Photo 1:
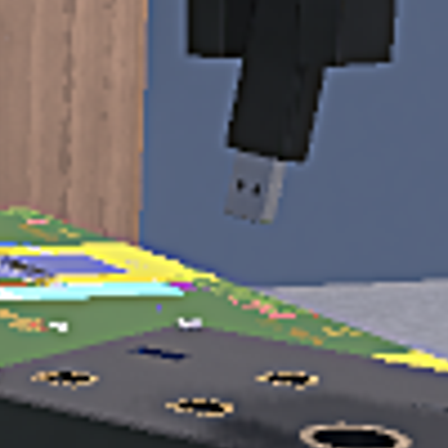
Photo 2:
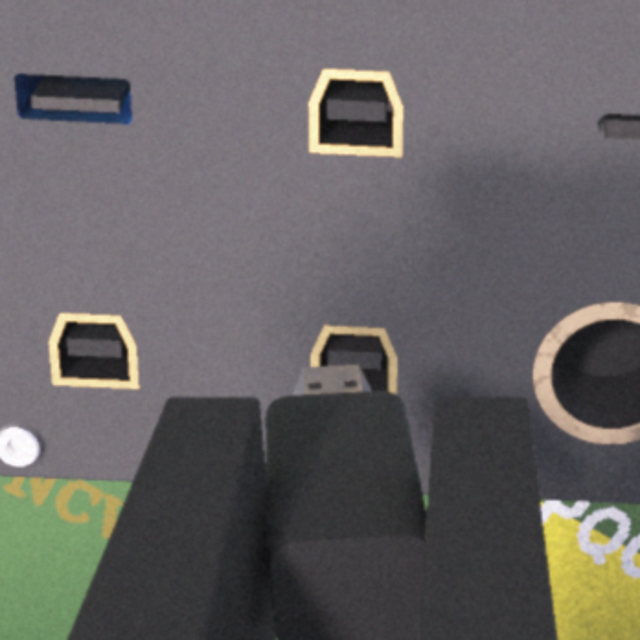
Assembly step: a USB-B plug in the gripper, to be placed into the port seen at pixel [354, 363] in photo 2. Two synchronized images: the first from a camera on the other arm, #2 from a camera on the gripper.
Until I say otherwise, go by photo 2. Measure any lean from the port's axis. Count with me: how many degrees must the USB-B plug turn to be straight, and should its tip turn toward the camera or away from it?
8 degrees, toward the camera.
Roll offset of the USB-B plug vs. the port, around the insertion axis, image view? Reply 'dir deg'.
ccw 3
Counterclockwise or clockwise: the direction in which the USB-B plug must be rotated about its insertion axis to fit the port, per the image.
clockwise
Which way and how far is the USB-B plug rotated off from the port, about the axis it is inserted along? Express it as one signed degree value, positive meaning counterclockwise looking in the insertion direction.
+3°
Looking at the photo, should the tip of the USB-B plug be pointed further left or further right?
It should be pointed further right.
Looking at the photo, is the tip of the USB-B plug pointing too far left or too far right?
It's pointing too far left.
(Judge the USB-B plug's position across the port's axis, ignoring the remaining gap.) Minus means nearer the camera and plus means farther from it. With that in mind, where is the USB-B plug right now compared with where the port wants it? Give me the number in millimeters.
-13 mm
